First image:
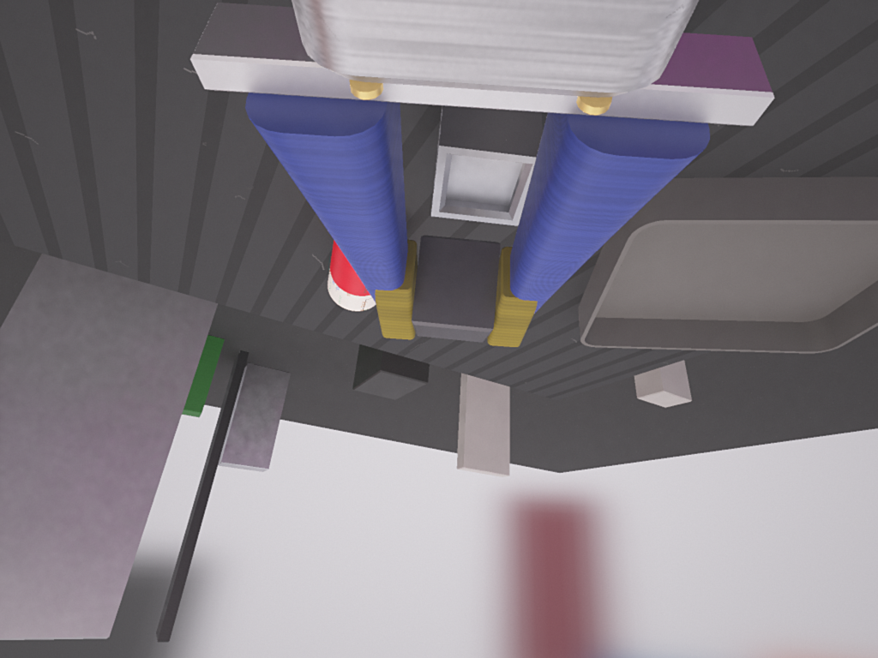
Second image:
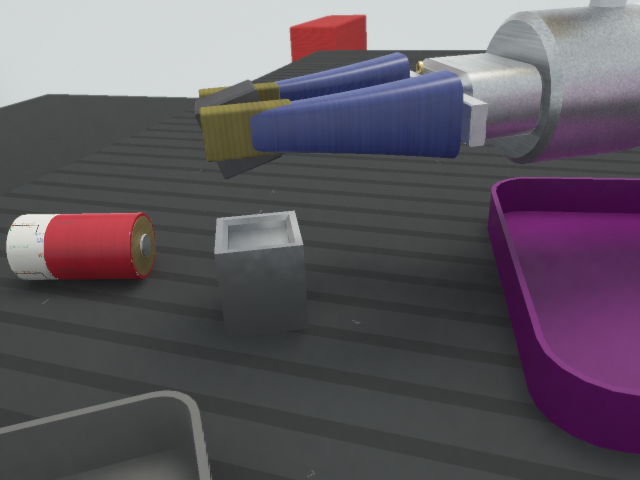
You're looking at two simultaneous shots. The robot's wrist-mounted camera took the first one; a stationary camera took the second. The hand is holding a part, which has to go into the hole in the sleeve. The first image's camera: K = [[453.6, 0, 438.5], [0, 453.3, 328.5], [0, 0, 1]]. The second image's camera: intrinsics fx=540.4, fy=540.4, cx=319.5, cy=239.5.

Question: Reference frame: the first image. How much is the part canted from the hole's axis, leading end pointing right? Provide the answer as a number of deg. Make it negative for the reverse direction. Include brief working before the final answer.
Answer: Leading end at [459, 250]
20 mm back along its center line: [453, 309]
If it were straight, that would be at [456, 303]
The difference has a component of 2.9 px left
At about 3.16 px/mm, that's 2.9 / 3.16 = 0.9 mm
Its back end leans asin(0.9 / 20) = 3° that way, so its leading end points right
Answer: 3

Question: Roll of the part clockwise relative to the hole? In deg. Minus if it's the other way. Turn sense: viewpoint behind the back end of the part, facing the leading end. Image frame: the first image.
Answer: -4

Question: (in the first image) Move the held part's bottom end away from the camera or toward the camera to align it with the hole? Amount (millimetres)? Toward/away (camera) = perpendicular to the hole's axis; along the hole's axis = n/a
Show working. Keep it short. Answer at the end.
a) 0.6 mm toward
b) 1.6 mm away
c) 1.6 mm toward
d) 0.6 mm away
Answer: The first image: leading end at [459, 250], hole at [482, 189]
The second image: leading end at [251, 160], hole at [257, 230]
Let g be the gap along the axis, d the offset away from the first image's camera, and s the offset to the right in the first image
s ≈ -7.0 mm
In the first image it looks 19.3 mm out along the axis: 0.72 g + 0.69 d + 0.02 s = 19.3
In the second image it looks 0.7 mm across the axis (right is positive): -0.99 d + 0.12 s = 0.7
Solving: g = 28.5 mm, d = -1.6 mm
Answer: b

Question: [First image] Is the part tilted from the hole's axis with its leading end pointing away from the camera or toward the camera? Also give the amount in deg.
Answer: Toward, 17°
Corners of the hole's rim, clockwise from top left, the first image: [452, 158], [525, 167], [508, 216], [444, 209]
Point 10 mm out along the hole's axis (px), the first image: [481, 211]
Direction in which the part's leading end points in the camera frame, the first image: [0.10, -0.98, 0.16]
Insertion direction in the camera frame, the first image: [0.07, -0.89, 0.44]
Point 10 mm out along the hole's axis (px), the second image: [255, 208]
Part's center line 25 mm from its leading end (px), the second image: [226, 102]
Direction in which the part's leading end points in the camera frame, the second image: [0.33, 0.83, 0.45]
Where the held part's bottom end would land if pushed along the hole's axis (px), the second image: [258, 223]
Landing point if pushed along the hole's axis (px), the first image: [462, 186]

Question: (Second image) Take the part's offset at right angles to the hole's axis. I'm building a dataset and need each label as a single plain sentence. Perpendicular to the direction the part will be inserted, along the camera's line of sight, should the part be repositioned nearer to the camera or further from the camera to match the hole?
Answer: It should be repositioned nearer to the camera.
